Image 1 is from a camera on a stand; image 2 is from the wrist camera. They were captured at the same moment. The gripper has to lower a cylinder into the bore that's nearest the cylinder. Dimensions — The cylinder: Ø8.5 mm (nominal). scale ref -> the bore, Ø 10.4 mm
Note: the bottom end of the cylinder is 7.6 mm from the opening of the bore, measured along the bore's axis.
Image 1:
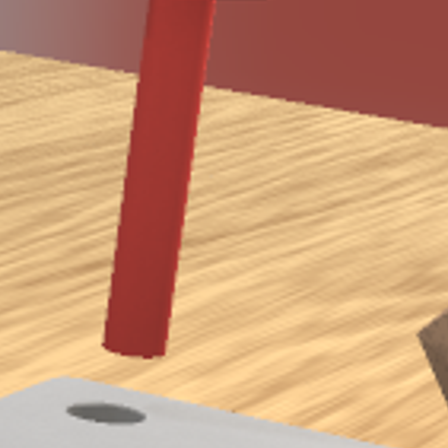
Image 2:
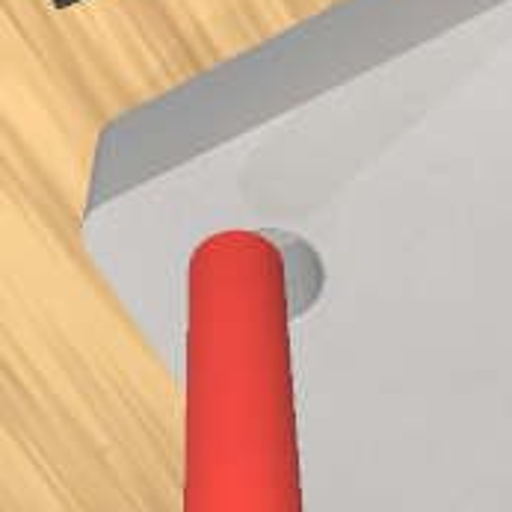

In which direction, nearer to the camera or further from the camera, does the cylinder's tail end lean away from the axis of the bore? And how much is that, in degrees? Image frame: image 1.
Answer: Nearer, 1°
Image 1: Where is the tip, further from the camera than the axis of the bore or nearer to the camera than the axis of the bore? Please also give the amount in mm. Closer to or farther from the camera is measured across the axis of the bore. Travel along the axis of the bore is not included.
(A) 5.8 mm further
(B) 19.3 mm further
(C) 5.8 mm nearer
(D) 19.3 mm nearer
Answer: A
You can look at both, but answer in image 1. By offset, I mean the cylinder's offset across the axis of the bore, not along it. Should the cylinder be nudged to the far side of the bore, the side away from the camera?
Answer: No
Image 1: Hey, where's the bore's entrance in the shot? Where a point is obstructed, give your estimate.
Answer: (105, 412)
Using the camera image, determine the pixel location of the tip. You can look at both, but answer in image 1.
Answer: (133, 349)
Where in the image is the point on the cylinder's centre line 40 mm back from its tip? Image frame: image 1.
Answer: (175, 48)
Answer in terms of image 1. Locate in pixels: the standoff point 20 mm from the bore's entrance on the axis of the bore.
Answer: (123, 264)
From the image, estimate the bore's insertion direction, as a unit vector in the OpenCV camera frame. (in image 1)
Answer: [-0.10, 0.95, 0.31]
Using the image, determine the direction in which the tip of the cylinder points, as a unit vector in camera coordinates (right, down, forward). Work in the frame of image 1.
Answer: [-0.11, 0.94, 0.33]
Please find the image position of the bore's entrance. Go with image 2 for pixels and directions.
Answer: (268, 279)
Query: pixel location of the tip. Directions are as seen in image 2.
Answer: (236, 271)
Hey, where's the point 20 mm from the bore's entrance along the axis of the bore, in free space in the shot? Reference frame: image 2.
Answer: (270, 409)
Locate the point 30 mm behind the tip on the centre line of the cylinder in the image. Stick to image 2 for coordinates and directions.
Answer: (242, 494)
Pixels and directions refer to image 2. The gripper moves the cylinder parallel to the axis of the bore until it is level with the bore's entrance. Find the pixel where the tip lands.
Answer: (237, 227)
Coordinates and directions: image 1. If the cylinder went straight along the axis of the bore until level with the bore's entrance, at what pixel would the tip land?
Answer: (127, 404)
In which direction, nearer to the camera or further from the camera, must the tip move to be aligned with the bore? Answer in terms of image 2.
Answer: Further
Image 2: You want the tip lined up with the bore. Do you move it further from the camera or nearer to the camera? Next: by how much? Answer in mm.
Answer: Further, 5.7 mm
